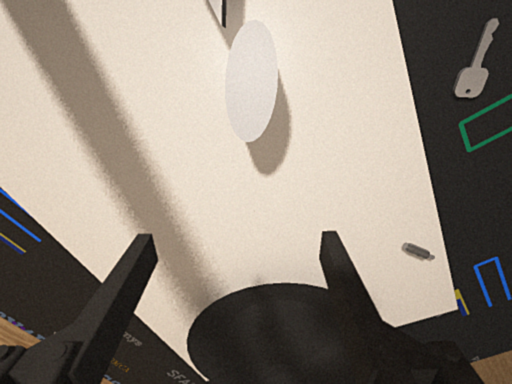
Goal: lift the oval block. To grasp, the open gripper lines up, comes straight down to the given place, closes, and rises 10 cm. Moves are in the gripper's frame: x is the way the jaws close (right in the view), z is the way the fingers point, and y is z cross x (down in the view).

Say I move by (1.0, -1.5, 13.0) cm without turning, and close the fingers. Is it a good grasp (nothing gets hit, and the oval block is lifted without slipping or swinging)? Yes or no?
No
